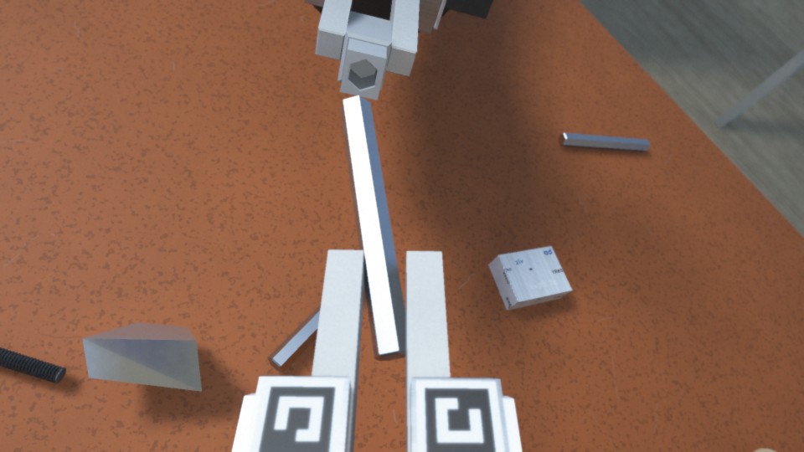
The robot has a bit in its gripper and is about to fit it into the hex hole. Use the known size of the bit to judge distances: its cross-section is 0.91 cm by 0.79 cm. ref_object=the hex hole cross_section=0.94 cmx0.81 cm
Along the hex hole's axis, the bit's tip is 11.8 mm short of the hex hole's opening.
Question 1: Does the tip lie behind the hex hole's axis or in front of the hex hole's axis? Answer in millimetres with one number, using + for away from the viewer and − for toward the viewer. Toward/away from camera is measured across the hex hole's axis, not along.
4.8
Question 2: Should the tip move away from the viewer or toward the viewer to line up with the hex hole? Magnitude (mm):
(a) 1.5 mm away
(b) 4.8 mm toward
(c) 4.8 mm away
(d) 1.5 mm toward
b
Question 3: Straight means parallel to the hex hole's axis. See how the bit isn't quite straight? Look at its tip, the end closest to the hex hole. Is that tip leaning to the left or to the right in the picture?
Left
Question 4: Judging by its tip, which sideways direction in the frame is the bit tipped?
Left
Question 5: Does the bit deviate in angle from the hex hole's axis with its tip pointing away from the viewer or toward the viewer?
Toward
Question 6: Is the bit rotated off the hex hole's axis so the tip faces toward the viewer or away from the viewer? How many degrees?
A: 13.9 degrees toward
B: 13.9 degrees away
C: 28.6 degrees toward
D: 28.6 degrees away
C
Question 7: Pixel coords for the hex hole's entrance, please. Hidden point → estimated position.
(362, 75)
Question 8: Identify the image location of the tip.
(355, 104)
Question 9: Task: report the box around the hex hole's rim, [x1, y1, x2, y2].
[348, 61, 377, 89]
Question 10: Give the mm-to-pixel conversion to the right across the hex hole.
3.3
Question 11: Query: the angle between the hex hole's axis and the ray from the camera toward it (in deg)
18.7
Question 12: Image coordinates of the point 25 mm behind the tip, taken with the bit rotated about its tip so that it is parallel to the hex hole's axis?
(350, 142)
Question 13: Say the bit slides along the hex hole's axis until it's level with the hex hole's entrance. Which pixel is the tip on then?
(356, 90)
